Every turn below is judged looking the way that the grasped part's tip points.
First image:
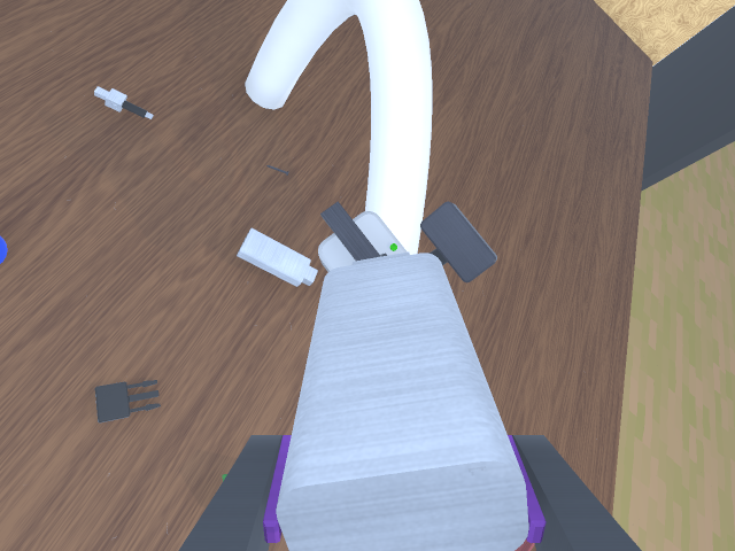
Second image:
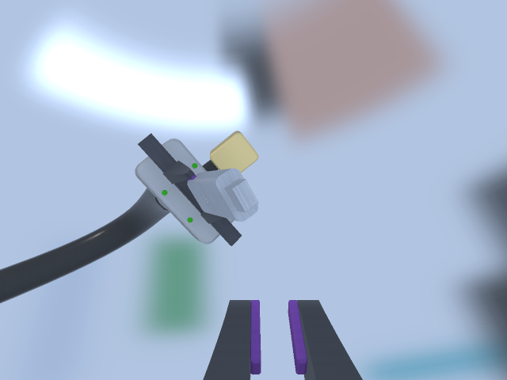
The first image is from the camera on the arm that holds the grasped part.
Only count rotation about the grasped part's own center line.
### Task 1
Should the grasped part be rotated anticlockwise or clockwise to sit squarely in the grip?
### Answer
Clockwise
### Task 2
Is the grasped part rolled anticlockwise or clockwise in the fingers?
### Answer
Anticlockwise
